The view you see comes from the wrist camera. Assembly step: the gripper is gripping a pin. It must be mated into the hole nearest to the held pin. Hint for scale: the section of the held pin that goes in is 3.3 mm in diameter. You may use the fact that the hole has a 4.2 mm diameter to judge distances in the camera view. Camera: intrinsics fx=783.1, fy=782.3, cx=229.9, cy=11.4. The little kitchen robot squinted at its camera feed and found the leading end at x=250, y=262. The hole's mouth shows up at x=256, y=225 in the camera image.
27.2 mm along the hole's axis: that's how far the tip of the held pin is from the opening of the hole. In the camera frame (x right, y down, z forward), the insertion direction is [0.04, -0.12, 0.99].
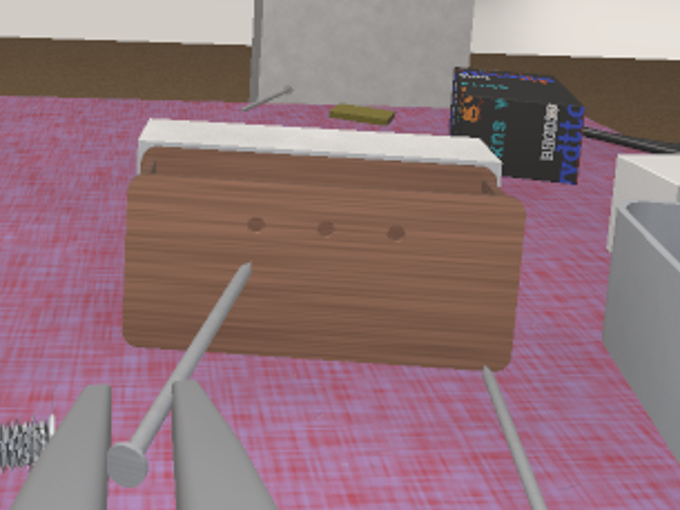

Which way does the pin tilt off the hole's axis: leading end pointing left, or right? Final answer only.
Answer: Right
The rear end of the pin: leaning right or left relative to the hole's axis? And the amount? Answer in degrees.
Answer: Left, 14 degrees
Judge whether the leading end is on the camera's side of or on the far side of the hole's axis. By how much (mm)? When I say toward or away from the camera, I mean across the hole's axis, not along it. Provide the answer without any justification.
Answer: Camera's side, 1 mm
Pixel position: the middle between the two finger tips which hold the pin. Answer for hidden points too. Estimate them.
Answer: x=141, y=408
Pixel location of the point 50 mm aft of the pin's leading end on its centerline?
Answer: x=185, y=368
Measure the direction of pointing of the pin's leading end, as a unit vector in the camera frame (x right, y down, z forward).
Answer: [0.28, -0.12, 0.95]
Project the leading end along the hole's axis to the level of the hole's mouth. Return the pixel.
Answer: x=251, y=222
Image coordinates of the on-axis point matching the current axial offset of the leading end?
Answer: x=255, y=266
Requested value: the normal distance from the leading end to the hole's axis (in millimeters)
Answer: 2 mm
